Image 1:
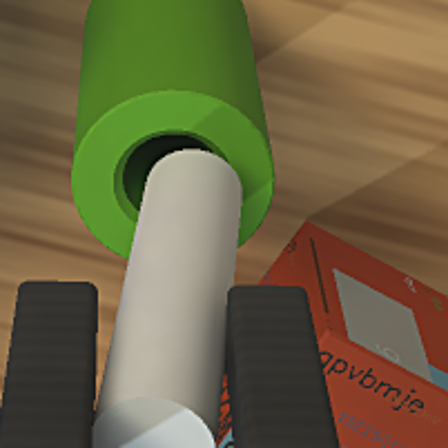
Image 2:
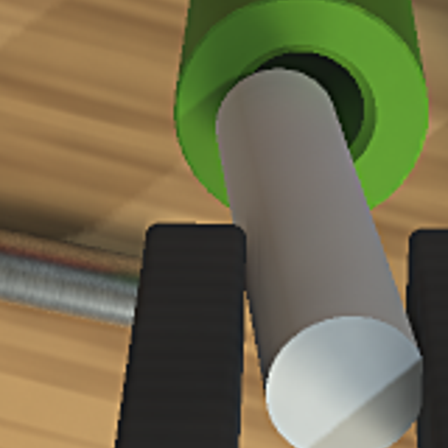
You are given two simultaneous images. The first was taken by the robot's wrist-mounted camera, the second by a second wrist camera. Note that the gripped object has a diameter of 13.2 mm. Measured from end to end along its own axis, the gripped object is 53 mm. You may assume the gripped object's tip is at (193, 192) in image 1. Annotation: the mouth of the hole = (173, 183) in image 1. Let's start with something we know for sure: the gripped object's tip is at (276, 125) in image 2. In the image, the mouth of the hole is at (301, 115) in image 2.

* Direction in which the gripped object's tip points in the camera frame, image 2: [-0.10, -0.27, 0.96]
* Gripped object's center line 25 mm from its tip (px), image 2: (304, 229)
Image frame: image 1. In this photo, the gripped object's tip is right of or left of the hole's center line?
Right
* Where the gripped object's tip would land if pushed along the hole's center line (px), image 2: (276, 115)
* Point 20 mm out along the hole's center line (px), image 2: (302, 196)
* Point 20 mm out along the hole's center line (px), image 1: (176, 260)
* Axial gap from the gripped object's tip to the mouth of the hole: 2.6 mm
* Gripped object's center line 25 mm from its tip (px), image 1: (177, 294)
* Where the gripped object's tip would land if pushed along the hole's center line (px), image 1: (193, 182)
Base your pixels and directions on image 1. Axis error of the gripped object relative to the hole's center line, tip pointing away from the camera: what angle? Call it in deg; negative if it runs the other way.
-0.3
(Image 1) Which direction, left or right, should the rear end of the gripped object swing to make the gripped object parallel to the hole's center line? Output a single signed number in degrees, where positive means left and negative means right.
-6.7
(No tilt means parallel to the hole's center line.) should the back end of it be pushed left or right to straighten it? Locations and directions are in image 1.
right
